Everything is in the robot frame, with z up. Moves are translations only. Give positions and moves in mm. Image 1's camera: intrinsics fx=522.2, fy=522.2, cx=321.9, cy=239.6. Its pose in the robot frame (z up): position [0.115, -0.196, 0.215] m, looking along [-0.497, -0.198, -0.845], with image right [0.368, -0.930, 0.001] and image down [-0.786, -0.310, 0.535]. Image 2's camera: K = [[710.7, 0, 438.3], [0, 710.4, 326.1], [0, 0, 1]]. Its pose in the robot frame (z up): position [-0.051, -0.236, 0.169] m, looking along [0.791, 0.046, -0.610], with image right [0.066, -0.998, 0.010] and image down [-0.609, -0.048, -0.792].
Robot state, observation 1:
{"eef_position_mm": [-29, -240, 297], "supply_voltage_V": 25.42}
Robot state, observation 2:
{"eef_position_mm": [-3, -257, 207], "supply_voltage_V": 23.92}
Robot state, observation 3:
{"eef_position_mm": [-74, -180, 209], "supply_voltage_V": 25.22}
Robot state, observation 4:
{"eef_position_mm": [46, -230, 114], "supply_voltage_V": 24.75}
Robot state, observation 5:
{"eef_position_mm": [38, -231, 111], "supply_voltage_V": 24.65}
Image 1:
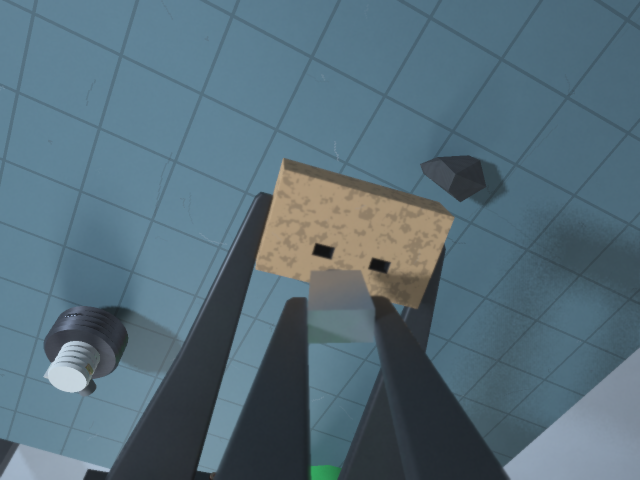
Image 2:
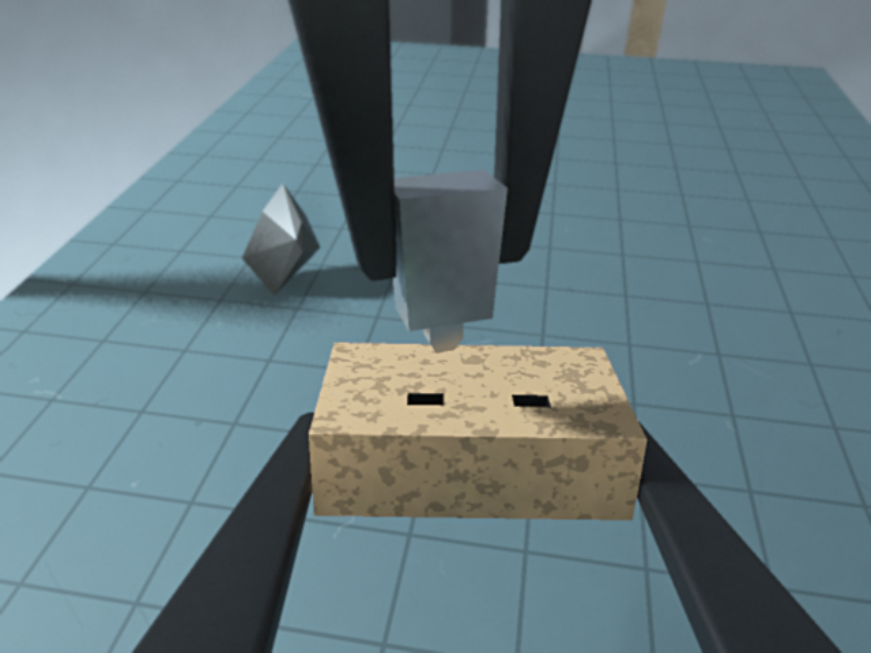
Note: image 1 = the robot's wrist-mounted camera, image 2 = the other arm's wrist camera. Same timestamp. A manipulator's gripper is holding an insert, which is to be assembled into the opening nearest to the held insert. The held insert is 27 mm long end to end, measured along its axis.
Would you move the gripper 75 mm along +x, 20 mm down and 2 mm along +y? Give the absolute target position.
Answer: [113, -229, 91]
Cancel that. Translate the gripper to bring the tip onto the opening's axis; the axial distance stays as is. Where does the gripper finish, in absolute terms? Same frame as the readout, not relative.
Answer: [39, -228, 111]
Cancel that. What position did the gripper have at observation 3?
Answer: [-74, -180, 209]
